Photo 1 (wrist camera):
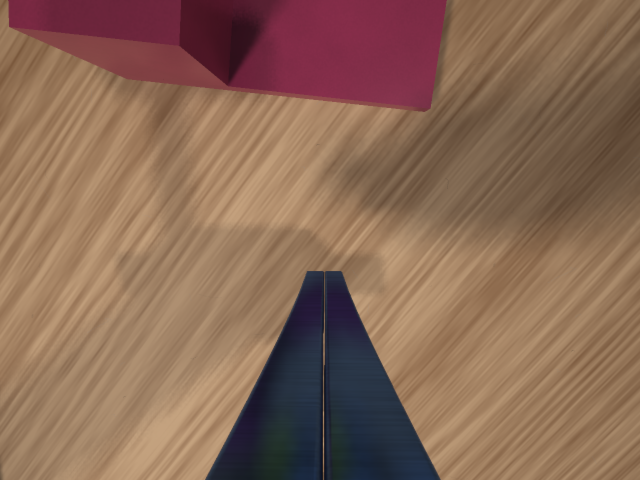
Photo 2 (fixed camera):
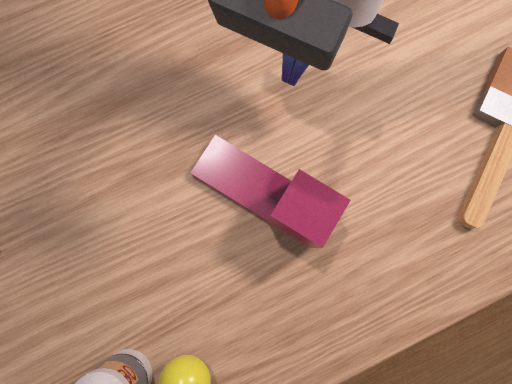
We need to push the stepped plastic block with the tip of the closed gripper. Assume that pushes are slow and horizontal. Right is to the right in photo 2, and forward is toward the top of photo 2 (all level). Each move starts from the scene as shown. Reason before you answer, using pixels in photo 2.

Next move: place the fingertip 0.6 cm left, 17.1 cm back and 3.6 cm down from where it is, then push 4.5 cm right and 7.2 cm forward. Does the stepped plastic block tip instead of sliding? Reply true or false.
Center of mass: (290, 204)
Path: (280, 284) to (329, 202)
The push is 0.6 cm up, and the edge of the base is 2.3 cm past the center of mass.
Tipping takes table friction over about 3.8, and most tables have less.
Answer: false

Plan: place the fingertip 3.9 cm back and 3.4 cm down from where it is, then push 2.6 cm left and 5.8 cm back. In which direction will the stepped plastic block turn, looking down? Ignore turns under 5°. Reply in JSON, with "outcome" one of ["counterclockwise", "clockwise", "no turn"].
Center of mass: (290, 204)
Path: (286, 136) to (258, 199)
Looking along the push, its line passes 2.7 cm right of the center of mass.
Pushing on the right turns it counterclockwise.
Answer: {"outcome": "counterclockwise"}

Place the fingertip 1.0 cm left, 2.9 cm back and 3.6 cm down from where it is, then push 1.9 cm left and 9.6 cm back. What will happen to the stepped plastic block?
Center of mass: (290, 204)
Path: (275, 127) to (254, 231)
Looking along the push, its line passes 2.6 cm right of the center of mass.
Pushing on the right turns it counterclockwise.
Answer: It slides, and turns counterclockwise by about 60° (seen from above).
